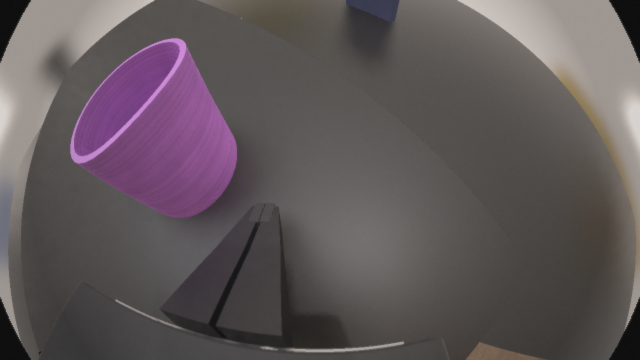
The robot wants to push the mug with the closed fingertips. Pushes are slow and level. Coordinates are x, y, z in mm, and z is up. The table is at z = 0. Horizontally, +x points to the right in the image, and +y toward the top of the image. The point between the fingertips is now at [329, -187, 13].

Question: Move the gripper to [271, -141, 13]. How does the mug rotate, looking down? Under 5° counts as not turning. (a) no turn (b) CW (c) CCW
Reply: c

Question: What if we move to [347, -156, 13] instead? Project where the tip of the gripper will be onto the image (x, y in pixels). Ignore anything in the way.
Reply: [303, 168]

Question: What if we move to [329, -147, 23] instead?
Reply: [270, 145]

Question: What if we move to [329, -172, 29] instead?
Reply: [263, 180]

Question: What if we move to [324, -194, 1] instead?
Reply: [264, 234]

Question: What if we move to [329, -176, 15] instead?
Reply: [268, 198]
